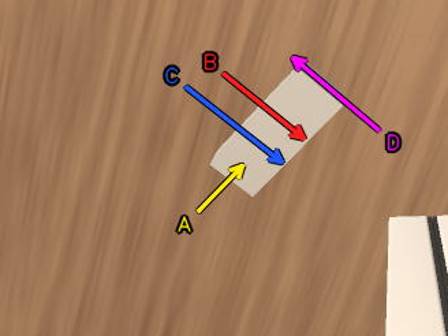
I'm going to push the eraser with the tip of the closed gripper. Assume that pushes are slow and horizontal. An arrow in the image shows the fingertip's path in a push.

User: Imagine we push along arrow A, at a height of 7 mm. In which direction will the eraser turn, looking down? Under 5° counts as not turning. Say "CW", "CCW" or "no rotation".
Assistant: no rotation
